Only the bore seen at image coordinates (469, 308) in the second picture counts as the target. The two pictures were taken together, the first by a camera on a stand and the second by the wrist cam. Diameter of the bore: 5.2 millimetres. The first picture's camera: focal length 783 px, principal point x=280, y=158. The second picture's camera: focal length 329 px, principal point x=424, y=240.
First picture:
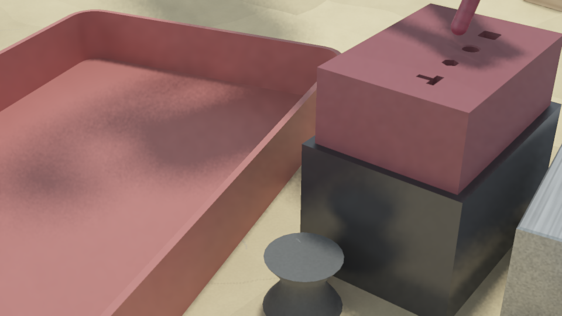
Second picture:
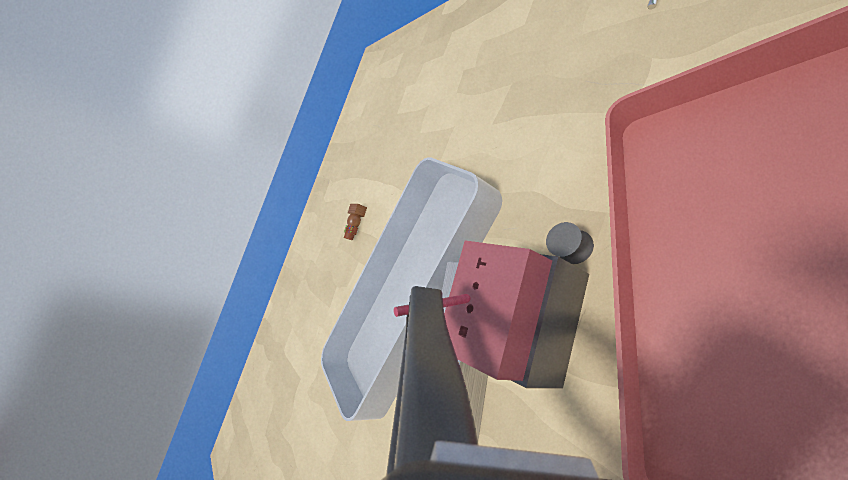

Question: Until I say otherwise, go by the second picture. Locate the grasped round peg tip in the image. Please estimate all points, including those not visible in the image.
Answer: x=469, y=297
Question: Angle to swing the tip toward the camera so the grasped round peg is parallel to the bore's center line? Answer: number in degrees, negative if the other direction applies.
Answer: -11
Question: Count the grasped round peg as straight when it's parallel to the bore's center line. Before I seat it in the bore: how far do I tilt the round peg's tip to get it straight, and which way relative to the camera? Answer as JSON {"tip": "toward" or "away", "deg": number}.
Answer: {"tip": "away", "deg": 11}
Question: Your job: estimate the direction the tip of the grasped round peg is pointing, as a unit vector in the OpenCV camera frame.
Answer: [0.86, -0.06, 0.50]
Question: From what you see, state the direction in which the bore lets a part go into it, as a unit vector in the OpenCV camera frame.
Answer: [0.72, 0.29, 0.63]
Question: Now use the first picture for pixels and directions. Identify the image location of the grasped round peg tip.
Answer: x=455, y=34
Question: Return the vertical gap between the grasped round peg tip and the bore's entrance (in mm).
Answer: 5.6
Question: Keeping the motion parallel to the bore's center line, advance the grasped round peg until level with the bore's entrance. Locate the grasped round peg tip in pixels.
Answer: x=453, y=52
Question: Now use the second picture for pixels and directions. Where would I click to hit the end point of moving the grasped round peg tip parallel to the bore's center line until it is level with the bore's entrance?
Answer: x=475, y=299
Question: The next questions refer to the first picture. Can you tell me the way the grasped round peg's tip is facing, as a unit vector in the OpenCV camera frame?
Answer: [-0.35, 0.89, 0.30]
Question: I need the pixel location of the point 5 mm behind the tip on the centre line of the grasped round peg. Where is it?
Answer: x=462, y=18
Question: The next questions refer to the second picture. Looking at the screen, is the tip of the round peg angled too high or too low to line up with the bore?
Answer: Too high
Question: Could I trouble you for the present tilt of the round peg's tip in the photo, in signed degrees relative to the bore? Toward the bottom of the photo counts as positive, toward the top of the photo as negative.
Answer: -21°
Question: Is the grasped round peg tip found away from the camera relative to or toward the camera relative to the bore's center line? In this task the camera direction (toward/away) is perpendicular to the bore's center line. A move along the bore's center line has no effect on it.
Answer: Toward
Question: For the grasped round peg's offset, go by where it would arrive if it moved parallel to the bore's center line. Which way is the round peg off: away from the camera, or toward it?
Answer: toward
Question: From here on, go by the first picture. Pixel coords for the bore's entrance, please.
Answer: x=470, y=48
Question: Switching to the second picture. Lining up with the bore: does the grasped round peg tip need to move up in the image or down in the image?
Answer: Down
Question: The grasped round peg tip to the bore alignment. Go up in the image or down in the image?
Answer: Down
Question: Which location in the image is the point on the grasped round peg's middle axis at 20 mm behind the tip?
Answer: x=439, y=303
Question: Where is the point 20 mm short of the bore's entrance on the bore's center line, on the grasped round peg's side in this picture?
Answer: x=446, y=302
